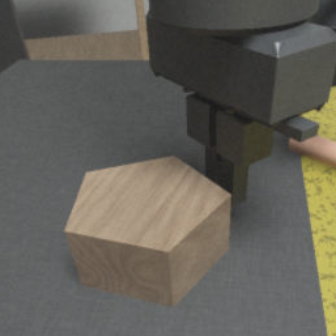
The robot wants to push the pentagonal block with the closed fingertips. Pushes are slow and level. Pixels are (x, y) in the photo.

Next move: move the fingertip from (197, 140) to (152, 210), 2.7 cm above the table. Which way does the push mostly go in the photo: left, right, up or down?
down

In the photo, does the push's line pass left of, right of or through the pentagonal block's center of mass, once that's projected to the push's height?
Through it

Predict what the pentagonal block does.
It slides along with almost no turn.
